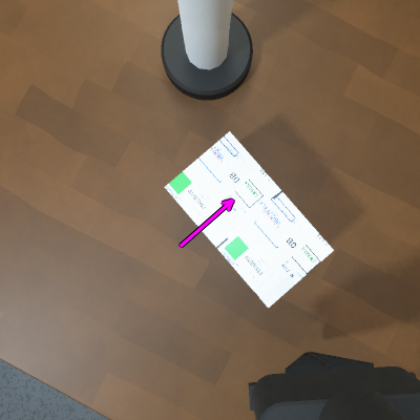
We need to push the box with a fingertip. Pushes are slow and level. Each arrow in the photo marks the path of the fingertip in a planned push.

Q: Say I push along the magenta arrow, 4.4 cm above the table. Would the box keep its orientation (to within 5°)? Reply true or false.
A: false
